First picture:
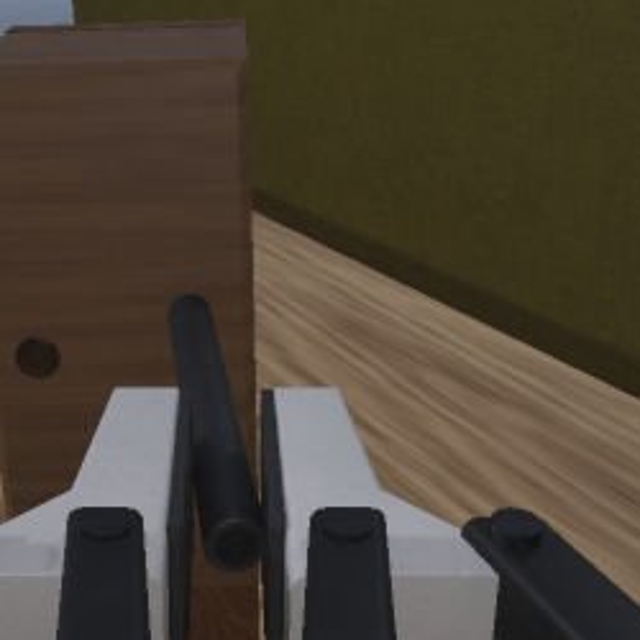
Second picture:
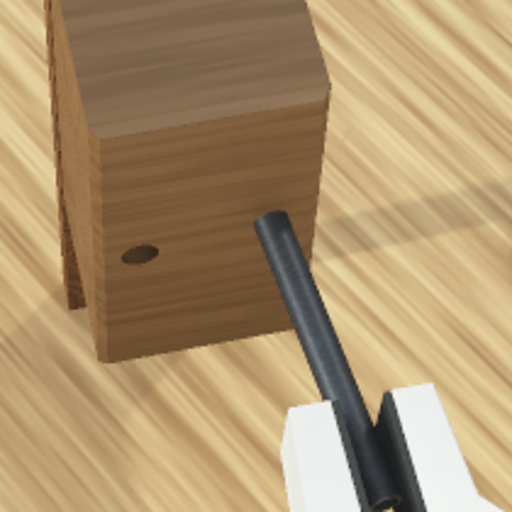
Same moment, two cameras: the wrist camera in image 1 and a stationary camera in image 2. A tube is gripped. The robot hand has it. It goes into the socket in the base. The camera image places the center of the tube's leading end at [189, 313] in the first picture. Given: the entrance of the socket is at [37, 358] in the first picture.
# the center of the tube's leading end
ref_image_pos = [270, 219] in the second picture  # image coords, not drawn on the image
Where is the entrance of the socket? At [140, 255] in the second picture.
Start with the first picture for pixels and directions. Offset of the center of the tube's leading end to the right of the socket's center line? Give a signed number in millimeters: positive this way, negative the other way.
22.2
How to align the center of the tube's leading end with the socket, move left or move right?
left
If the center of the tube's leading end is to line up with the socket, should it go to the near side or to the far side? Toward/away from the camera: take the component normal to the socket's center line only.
far side
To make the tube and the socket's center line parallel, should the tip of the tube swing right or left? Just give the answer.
right
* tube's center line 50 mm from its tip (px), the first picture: [225, 493]
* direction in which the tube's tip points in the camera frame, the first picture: [-0.12, -0.37, 0.92]
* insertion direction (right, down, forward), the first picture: [0.00, -0.34, 0.94]
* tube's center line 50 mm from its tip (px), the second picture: [365, 454]
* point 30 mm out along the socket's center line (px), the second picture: [172, 393]
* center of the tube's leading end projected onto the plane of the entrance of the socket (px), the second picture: [268, 212]
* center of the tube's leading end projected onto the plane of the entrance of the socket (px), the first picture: [189, 310]
